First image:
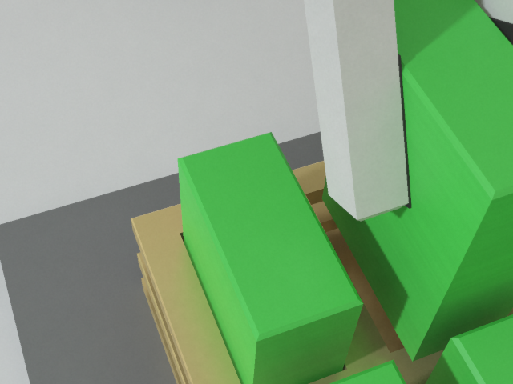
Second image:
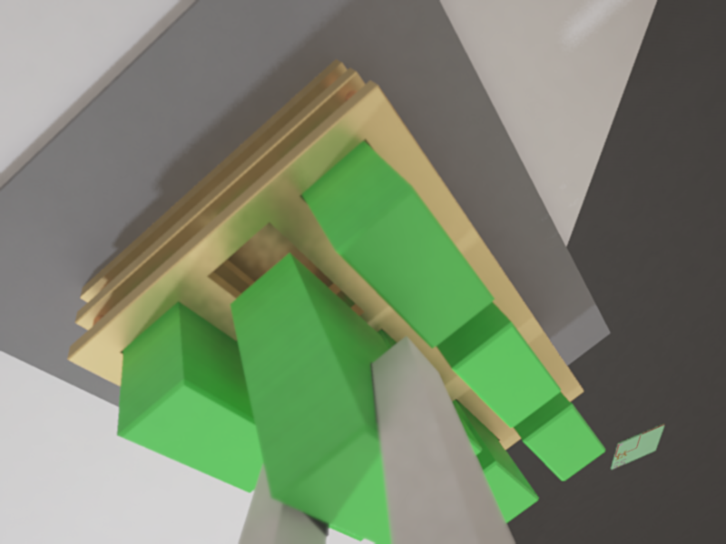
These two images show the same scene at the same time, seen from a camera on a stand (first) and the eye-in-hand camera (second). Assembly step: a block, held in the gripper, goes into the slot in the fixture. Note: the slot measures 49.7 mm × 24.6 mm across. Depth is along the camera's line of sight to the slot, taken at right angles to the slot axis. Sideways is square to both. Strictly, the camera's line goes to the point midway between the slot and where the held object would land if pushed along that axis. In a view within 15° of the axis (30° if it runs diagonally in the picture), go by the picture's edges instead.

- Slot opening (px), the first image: [387, 253]
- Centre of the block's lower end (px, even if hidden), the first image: [405, 261]
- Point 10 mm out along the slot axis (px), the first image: [394, 232]
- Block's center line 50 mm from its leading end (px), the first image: [454, 130]
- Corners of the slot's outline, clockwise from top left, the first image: [305, 194], [385, 169], [478, 319], [390, 352]
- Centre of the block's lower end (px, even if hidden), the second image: [310, 319]
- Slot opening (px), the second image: [292, 295]
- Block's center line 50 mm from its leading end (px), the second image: [363, 445]
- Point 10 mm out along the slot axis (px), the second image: [299, 314]
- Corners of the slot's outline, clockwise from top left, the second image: [206, 276], [269, 221], [364, 311], [311, 355]
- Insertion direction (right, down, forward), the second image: [-0.32, -0.52, 0.79]
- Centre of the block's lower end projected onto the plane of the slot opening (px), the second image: [305, 306]
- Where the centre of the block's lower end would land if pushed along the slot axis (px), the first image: [400, 275]
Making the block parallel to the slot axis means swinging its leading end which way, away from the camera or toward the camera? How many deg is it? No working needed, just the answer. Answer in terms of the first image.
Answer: 0°
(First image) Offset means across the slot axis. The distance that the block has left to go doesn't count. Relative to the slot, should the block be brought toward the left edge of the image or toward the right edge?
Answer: It should be brought toward the left edge.
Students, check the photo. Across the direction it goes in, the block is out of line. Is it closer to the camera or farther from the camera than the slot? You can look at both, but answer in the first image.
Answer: Closer
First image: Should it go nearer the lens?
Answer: No
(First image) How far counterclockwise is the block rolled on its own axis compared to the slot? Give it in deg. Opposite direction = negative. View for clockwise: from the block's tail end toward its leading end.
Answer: 0
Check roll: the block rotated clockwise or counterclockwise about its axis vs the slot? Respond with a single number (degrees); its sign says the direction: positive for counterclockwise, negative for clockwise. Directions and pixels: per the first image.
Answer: 0
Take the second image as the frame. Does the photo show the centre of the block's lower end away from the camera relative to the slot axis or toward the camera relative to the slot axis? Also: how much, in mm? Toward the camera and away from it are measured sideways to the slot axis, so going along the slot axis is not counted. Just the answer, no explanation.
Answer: Away, 6.4 mm
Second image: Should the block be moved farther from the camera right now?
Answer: No
